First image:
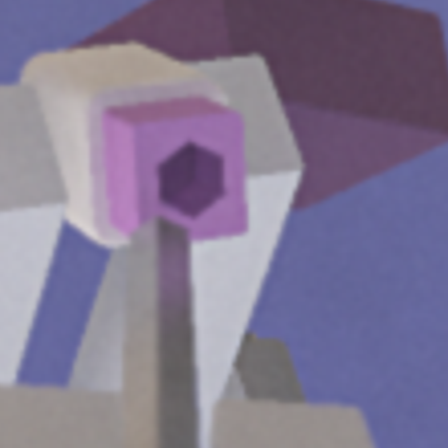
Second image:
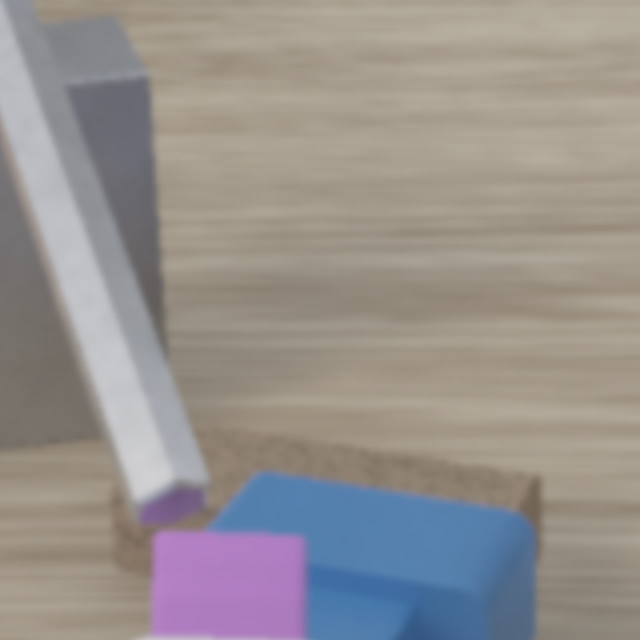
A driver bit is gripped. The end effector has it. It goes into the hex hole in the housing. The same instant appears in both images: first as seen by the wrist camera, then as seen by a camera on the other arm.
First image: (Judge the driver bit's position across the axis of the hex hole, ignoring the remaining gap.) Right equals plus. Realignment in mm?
3.1 mm
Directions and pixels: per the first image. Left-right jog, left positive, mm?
-3.1 mm
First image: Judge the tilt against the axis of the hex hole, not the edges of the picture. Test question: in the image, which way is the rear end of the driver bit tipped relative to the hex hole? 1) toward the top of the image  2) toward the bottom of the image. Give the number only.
2
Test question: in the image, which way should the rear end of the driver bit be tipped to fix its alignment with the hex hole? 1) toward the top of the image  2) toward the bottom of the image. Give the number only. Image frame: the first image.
1
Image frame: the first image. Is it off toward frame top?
No
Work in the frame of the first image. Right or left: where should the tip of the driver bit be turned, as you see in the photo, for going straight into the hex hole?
left
